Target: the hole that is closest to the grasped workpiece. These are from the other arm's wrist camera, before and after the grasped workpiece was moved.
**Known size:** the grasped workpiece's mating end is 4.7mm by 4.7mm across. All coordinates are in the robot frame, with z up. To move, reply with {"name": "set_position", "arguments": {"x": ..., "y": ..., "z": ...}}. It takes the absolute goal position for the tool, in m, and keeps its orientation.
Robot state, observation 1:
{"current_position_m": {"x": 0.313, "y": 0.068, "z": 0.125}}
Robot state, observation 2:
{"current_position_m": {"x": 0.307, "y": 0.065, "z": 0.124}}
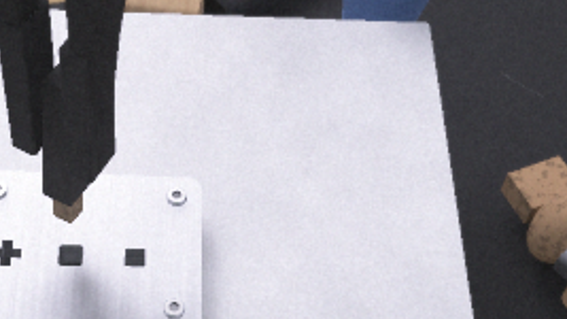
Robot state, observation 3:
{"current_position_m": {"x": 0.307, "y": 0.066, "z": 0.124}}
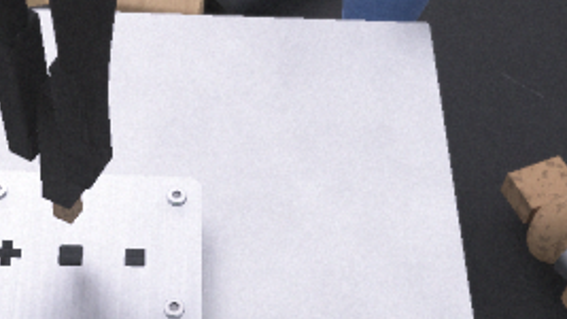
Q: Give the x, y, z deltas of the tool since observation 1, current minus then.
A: {"x": -0.006, "y": -0.002, "z": -0.001}

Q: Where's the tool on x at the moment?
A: 0.307 m
